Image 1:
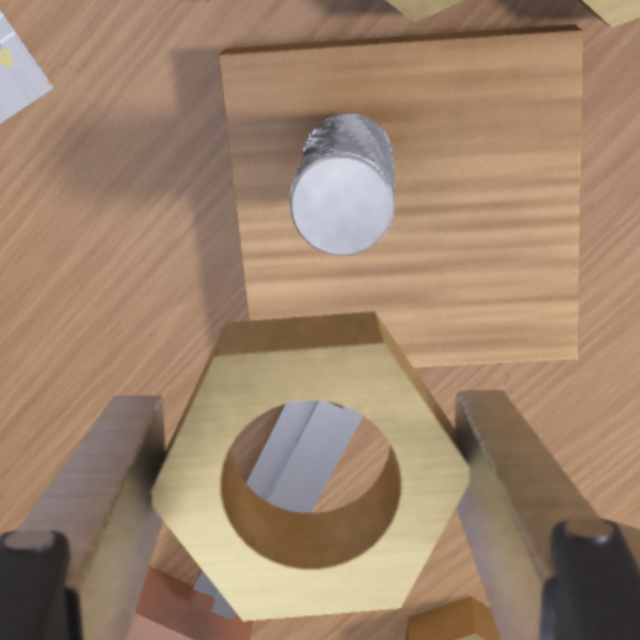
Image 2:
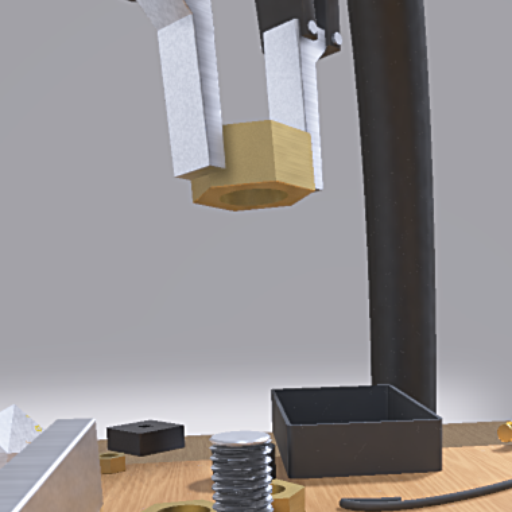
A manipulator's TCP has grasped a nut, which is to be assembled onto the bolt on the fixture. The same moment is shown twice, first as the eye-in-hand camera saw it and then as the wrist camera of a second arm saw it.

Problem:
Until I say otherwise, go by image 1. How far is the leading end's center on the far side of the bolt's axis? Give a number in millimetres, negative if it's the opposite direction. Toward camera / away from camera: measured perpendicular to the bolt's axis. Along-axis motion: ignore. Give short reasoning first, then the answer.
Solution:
Image 1: leading end at (310, 438), bolt at (341, 207)
Image 2: leading end at (253, 197), bolt at (240, 435)
Let g be the gap along the axis, d the offset away from image 1's camera, and s the offset to the right in image 1
s ≈ 0.6 mm
In image 1 it looks 35.3 mm out along the axis: 0.26 g + 0.97 d = 35.3
In image 2 it looks 84.7 mm out along the axis: 0.98 g - 0.15 d + 0.11 s = 84.7
Solving: g = 88.3 mm, d = 12.7 mm
Answer: 12.7
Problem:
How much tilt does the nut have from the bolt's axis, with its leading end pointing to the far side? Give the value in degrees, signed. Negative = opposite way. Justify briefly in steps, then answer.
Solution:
Leading end at (310, 438)
20 mm back along its center line: (311, 486)
If it were straight, that would be at (300, 504)
The difference has a component of 19.0 px to the near side
At about 6.37 px/mm, that's 19.0 / 6.37 = 3.0 mm
Its back end leans asin(3.0 / 20) = 9° that way, so its leading end points to the far side
Answer: 9
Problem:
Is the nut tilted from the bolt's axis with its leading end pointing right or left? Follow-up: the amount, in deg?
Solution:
3° left
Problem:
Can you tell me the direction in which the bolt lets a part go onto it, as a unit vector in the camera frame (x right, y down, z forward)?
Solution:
[0.03, -0.42, 0.91]
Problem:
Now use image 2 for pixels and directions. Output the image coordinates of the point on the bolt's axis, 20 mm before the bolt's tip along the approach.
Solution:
(238, 384)
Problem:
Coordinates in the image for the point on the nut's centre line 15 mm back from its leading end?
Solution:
(250, 155)
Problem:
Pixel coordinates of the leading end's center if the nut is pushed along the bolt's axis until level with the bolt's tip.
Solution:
(262, 439)
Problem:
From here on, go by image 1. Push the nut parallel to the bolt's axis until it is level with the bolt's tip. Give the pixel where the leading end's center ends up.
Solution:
(335, 262)
